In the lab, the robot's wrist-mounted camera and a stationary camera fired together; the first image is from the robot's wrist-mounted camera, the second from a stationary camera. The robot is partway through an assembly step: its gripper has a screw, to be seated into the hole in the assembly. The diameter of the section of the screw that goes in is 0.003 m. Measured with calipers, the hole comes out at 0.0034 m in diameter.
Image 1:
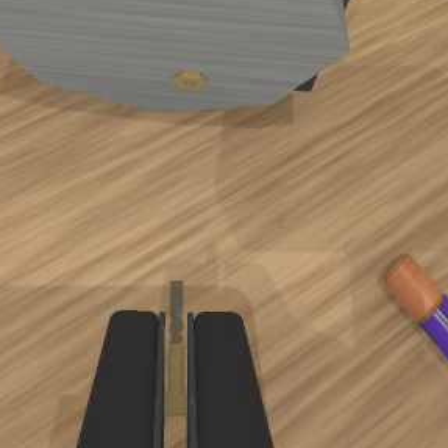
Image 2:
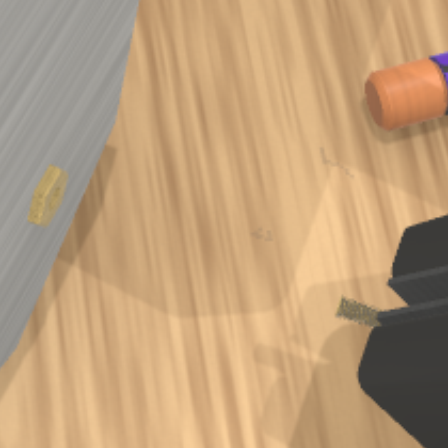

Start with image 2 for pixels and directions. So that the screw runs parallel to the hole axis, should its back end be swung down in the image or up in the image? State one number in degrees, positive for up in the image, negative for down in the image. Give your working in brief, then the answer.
Leading end at [338, 305]
10 mm back along its center line: [413, 330]
If it were straight, that would be at [411, 334]
The difference has a component of 4.6 px up in the image
At about 8.01 px/mm, that's 4.6 / 8.01 = 0.6 mm
Its back end leans asin(0.6 / 10) = 3° that way, so its leading end points down in the image
Final answer: -3
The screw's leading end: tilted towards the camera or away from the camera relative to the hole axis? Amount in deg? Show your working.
If it were straight, the screw would be seen about 82° from end-on
It's seen about 86° from end-on
Its back end leans 86 - 82 = 4° away from the camera, so its leading end points towards the camera
Final answer: Towards, 4°
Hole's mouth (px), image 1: [190, 83]
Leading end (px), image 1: [176, 280]
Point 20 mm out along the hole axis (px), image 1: [183, 168]
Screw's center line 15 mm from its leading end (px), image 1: [175, 384]
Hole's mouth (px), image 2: [54, 198]
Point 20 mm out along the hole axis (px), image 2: [191, 253]
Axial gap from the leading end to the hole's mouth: 40.6 mm
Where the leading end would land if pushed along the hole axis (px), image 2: [55, 193]
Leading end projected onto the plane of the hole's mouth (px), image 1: [191, 82]
